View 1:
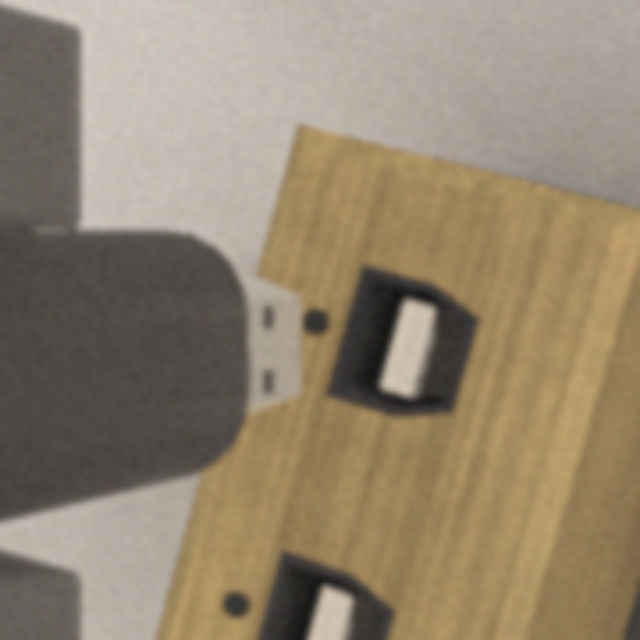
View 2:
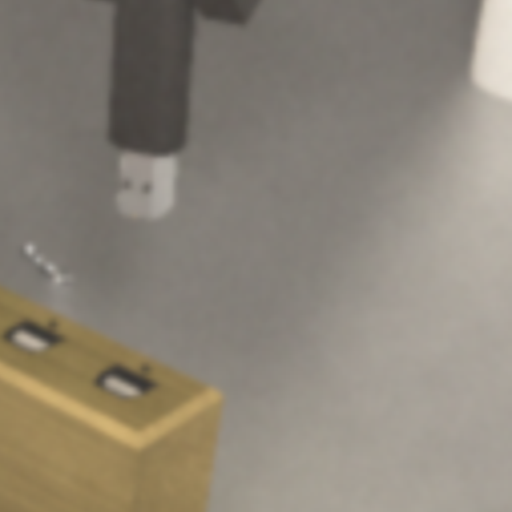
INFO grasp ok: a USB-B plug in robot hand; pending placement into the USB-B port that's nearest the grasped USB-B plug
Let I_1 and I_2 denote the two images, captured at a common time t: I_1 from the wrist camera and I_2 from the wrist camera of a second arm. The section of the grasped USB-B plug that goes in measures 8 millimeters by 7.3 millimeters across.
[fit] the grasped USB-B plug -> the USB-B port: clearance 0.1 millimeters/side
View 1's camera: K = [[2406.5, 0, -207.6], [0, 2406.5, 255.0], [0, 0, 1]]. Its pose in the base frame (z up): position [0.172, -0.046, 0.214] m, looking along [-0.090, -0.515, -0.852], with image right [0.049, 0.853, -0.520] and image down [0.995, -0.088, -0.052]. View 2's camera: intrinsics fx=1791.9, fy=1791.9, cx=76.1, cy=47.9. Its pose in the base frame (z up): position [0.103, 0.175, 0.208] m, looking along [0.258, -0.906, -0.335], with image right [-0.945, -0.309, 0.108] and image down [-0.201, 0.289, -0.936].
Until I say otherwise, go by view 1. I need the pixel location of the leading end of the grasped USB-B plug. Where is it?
[240, 344]
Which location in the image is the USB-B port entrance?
[404, 347]
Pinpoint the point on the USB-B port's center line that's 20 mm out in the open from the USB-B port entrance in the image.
[307, 341]
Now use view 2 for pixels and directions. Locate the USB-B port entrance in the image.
[123, 382]
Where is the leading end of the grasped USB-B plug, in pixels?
[142, 209]
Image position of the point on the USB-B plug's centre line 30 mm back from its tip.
[153, 41]
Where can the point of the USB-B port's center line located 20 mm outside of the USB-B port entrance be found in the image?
[137, 281]
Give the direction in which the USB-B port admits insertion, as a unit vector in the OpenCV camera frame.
[-0.11, 0.94, 0.34]
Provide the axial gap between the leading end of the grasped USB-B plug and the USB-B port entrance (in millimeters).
33.7 mm
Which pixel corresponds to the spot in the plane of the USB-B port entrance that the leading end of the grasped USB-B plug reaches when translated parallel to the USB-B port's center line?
[119, 384]
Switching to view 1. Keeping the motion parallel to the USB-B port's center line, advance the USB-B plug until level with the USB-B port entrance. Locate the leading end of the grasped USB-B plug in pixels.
[416, 354]
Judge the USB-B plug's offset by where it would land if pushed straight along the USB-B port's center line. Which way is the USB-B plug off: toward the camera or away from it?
Toward the camera, 0.8 mm.
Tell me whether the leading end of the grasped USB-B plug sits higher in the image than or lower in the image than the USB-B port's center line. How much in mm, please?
Lower, 0.4 mm
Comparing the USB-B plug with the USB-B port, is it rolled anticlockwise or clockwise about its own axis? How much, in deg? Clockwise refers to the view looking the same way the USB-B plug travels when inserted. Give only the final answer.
Anticlockwise, 15°
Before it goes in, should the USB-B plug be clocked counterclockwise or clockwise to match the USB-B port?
clockwise
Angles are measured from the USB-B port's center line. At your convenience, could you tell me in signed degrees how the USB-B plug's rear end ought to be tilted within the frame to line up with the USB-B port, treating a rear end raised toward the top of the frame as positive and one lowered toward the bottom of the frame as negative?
+4°
